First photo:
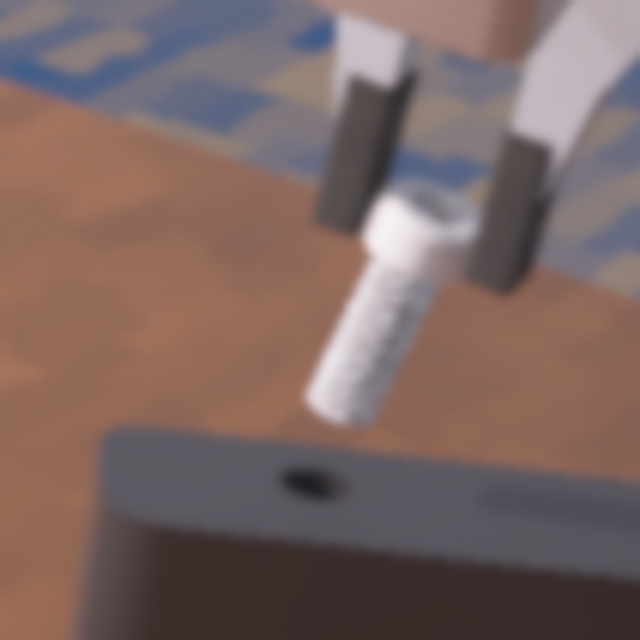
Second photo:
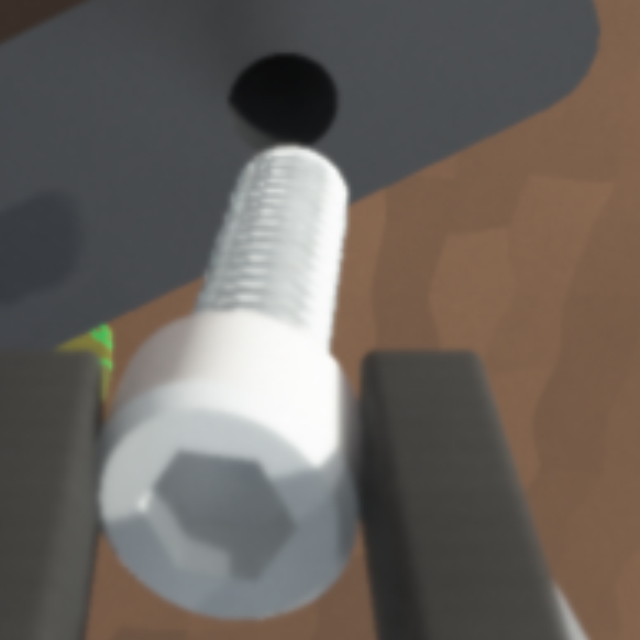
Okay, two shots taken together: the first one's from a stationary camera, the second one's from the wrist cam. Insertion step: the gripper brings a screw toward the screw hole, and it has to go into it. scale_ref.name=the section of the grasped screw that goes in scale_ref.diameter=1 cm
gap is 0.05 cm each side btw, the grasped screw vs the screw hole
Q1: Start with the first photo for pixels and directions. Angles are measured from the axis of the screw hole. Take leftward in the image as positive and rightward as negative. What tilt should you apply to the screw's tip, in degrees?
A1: -13°

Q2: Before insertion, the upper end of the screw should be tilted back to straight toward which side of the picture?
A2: Left

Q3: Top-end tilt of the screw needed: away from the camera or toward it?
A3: The top end needs tilting 8° away from the camera.

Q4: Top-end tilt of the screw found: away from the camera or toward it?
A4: The top end is tilted 8° toward the camera.

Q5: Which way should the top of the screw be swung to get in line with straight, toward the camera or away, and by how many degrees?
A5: Away from the camera, 8°

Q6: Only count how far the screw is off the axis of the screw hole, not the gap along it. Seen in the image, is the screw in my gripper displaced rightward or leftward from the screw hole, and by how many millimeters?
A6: Rightward, 1.5 mm

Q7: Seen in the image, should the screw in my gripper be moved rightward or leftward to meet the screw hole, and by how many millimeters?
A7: Leftward, 1.5 mm

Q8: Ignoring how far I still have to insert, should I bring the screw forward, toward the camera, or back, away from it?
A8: I should bring it forward.

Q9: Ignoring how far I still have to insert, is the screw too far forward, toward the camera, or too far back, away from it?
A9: It's too far back.

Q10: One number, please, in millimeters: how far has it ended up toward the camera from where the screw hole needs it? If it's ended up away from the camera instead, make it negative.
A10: -2.3 mm
